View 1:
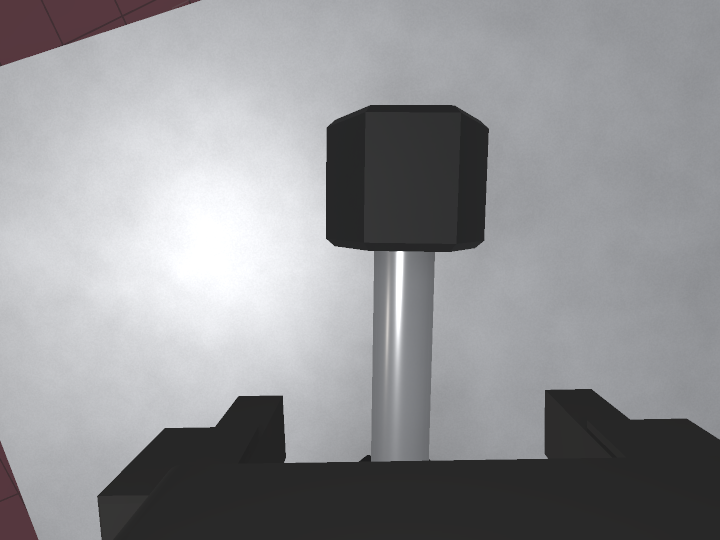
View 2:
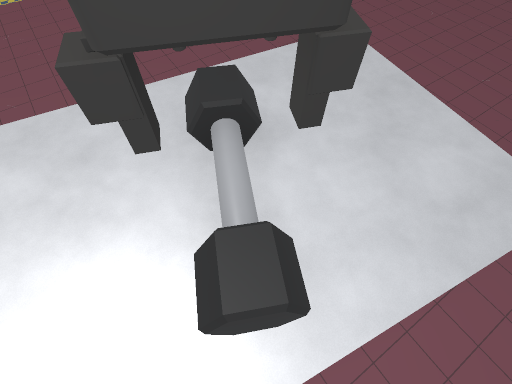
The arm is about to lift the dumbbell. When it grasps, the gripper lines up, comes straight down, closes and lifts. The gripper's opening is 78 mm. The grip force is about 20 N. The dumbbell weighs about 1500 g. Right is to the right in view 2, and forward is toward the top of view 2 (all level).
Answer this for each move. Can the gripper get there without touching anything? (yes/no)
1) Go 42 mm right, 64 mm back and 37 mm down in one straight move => no
